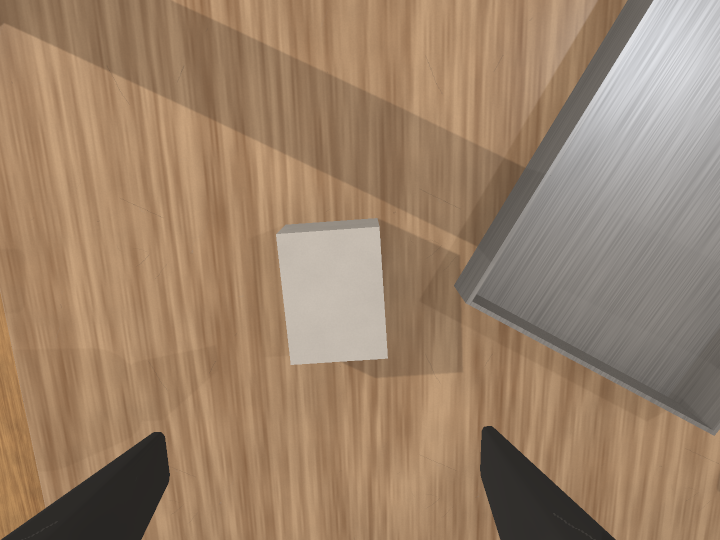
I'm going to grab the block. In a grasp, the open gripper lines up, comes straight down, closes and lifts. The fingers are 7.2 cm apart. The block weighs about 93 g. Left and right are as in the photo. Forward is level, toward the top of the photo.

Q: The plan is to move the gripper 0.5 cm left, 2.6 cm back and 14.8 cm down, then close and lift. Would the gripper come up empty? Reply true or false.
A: false

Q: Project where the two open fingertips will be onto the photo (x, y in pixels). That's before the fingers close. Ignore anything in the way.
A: (267, 333) and (402, 330)

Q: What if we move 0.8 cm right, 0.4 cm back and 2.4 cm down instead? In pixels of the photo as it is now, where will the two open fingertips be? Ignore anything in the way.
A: (229, 417) and (487, 413)

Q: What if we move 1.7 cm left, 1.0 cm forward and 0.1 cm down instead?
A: (92, 414) and (409, 408)

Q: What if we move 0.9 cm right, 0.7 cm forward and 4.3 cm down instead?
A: (247, 354) and (480, 349)

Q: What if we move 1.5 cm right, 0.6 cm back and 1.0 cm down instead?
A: (244, 451) and (530, 446)

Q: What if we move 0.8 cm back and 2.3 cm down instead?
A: (201, 432) and (460, 428)

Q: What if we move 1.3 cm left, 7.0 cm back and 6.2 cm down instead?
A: (211, 519) and (398, 516)
